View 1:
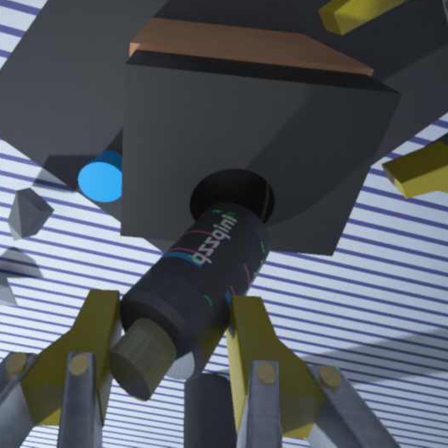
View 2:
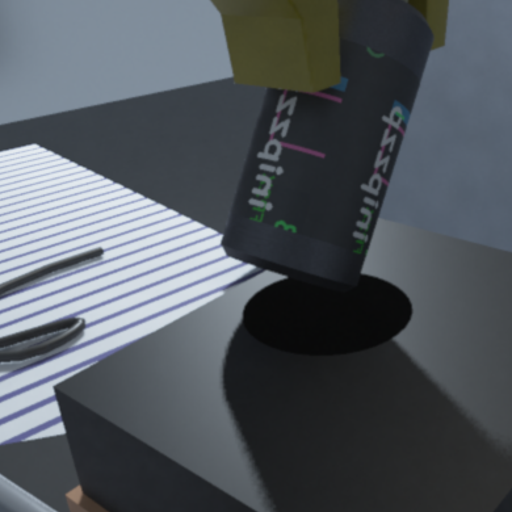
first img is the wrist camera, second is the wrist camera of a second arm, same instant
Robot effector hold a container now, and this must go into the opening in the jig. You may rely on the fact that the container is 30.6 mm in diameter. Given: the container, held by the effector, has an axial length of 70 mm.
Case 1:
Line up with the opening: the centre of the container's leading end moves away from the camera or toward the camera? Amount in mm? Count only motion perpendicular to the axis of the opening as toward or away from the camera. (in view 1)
Toward, 9.2 mm

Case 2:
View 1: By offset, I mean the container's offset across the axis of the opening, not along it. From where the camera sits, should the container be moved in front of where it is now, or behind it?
in front

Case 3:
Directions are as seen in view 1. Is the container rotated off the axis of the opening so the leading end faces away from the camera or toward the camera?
Away

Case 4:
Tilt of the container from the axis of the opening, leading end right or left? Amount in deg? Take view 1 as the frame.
Right, 30°

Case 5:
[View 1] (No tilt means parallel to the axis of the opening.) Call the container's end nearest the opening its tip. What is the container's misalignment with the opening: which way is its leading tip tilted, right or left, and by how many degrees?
Right, 30 degrees
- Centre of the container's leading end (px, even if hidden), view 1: [236, 232]
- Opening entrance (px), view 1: [231, 204]
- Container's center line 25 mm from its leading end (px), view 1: [208, 269]
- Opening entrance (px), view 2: [327, 308]
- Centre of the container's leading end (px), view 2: [286, 273]
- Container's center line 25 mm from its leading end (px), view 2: [320, 161]
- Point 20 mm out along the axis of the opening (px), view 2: [323, 223]
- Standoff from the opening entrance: 7.2 mm
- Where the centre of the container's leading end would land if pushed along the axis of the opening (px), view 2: [288, 302]
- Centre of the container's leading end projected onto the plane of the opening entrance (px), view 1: [234, 221]

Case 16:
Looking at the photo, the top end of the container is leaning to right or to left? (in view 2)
right
